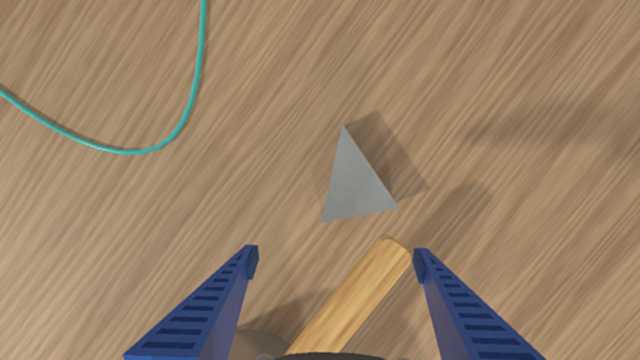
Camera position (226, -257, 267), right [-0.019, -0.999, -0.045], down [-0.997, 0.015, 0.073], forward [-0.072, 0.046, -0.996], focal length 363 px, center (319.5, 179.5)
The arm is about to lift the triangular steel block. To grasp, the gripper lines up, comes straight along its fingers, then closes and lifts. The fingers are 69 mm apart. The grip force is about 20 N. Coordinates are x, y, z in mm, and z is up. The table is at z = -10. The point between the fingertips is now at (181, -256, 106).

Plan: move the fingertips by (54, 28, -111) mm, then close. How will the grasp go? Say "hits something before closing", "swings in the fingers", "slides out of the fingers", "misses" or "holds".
hits something before closing
